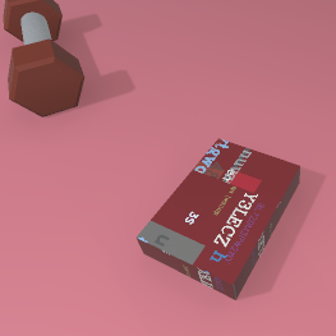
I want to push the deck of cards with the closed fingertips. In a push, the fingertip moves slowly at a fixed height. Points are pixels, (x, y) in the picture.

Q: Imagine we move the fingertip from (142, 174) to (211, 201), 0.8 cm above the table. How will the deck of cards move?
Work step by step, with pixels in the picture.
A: In the picture, it goes mostly right.
The center of mass is at (226, 207).
The push's line passes through the center of mass.
Pushing right, through the center of mass, slides it with almost no turn.
Answer: It slides along with almost no turn.
